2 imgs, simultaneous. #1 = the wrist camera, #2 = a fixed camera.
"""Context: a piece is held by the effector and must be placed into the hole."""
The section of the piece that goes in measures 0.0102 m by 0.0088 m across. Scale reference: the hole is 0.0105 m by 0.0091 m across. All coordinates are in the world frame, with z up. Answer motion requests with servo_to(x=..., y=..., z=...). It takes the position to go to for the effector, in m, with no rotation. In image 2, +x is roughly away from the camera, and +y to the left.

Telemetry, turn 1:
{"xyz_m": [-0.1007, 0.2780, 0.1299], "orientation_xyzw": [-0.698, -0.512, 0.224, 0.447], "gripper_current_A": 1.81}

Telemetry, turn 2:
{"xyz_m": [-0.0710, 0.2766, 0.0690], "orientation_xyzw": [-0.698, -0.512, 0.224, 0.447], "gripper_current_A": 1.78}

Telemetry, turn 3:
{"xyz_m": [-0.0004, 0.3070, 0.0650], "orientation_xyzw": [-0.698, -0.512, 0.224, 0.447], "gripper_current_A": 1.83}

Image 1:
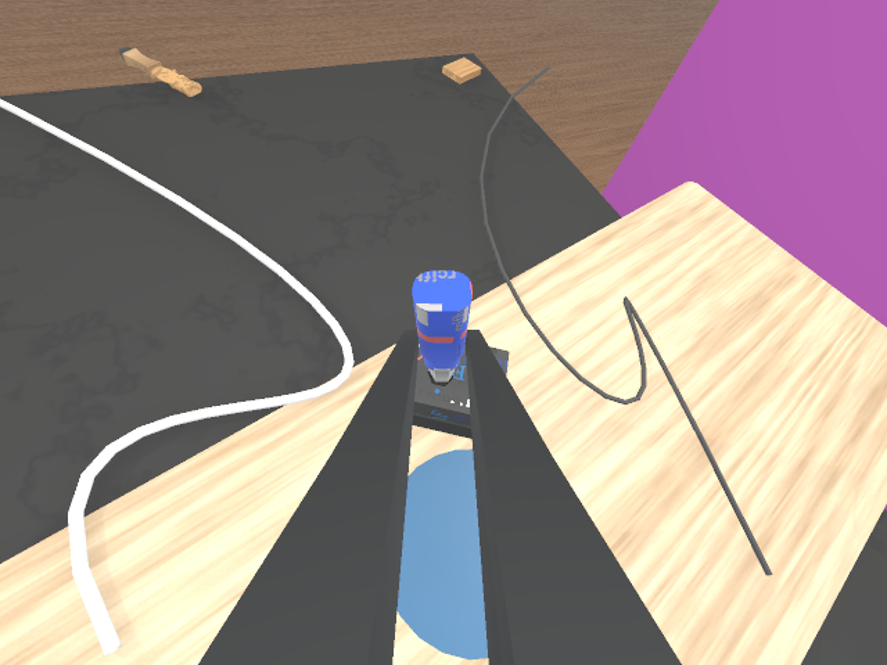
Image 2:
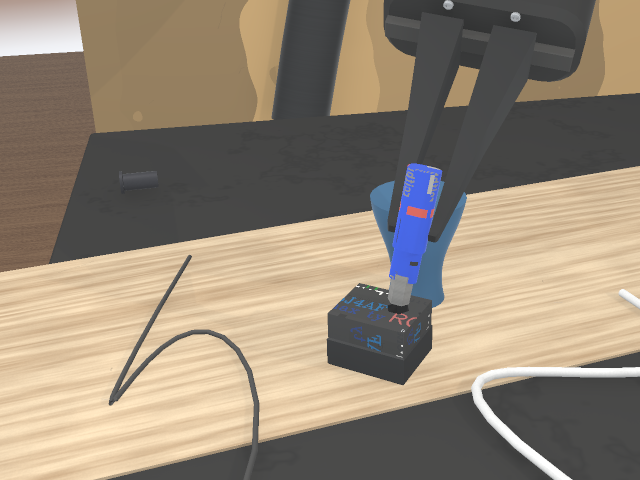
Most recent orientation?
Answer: [-0.698, -0.512, 0.224, 0.447]
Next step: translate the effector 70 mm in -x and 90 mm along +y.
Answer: servo_to(x=-0.0704, y=0.3970, z=0.0650)
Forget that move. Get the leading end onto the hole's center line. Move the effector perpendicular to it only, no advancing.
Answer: servo_to(x=-0.0004, y=0.3070, z=0.0650)
